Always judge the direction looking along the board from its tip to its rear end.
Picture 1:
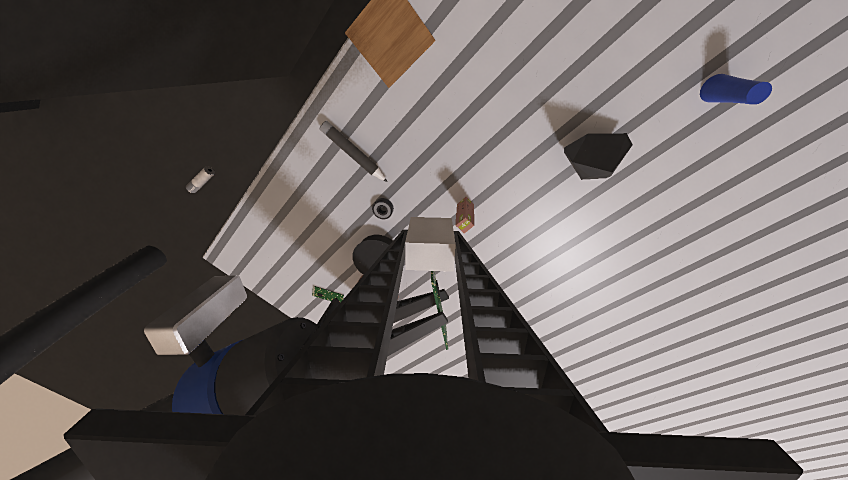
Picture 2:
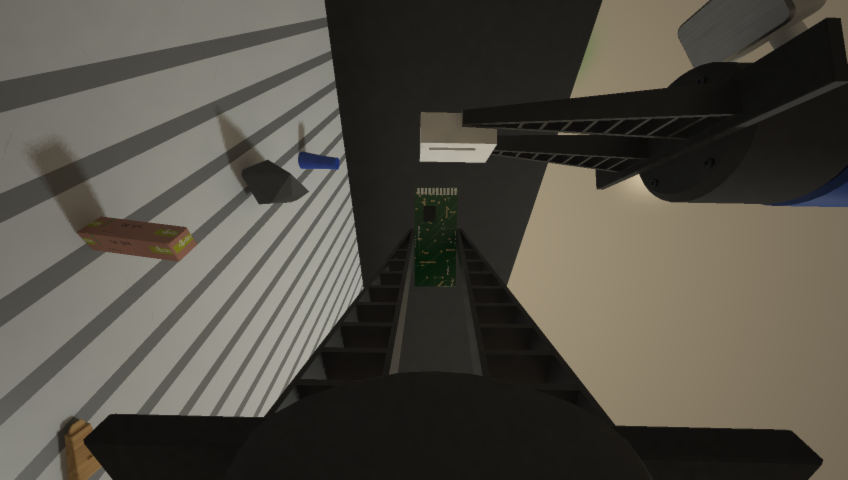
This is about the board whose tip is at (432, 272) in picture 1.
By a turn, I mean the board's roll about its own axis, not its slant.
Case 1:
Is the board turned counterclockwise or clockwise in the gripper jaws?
counterclockwise

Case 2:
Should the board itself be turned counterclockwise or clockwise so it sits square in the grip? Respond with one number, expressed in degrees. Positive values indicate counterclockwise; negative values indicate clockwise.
-5.6
